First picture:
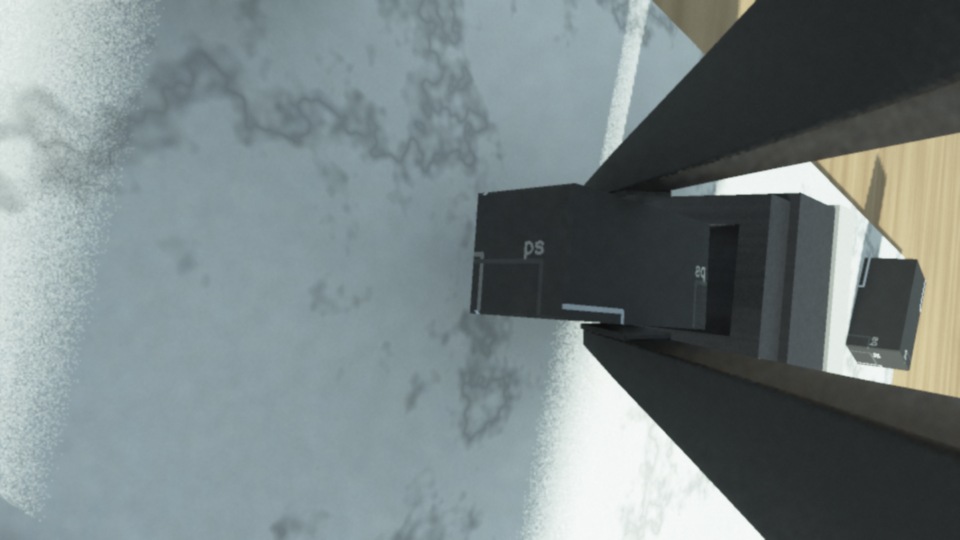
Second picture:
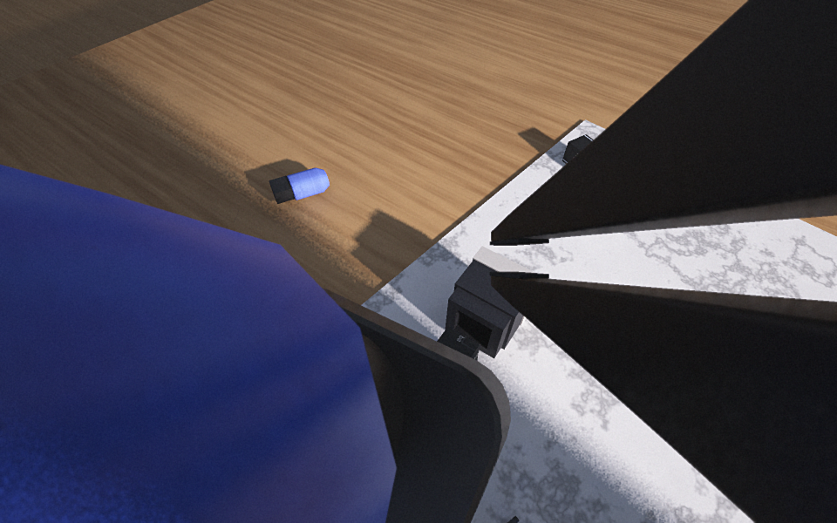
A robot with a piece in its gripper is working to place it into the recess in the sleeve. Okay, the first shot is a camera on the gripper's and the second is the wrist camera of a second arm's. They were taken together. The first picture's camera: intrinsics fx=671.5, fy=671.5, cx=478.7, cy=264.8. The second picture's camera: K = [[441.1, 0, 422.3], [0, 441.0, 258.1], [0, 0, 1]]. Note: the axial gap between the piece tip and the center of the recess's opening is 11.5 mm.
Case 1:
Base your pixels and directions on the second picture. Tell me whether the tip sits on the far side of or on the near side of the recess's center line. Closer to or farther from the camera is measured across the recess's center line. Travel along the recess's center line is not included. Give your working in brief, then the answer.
The second picture: tip at (463, 343), recess at (472, 329)
The first picture: tip at (661, 275), recess at (682, 276)
Let g be the gap along the axis, d the offset away from the second picture's camera, and s the offset to the right in the second picture
s ≈ 0.4 mm
In the second picture it looks 9.5 mm out along the axis: 0.88 g + 0.47 d = 9.5
In the first picture it looks 4.2 mm out along the axis: 0.48 g + 0.87 d + 0.09 s = 4.2
Solving: g = 11.7 mm, d = -1.7 mm
So: near side
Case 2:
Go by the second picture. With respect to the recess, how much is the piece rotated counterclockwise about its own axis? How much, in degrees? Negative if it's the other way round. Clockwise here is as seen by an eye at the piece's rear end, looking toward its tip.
3
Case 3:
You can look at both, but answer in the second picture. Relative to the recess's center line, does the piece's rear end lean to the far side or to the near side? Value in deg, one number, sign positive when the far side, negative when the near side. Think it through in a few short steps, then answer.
Tip at (463, 343)
10 mm back along its center line: (454, 356)
If it were straight, that would be at (454, 356)
The difference has a component of 0.0 px to the far side
At about 0.72 px/mm, that's 0.0 / 0.72 = 0.0 mm
Its rear end leans asin(0.0 / 10) = 0° that way
So: 0
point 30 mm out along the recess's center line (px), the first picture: (604, 263)
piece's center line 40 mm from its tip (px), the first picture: (536, 255)
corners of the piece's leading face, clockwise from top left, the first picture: (623, 230), (708, 227), (703, 326), (618, 320)
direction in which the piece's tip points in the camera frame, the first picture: [0.70, 0.10, 0.70]
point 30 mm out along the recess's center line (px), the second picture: (444, 368)
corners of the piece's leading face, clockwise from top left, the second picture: (449, 326), (479, 343), (476, 360), (448, 343)
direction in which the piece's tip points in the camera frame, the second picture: [0.57, -0.64, 0.52]
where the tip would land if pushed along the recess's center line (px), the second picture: (473, 329)
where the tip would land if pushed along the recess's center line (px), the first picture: (688, 280)
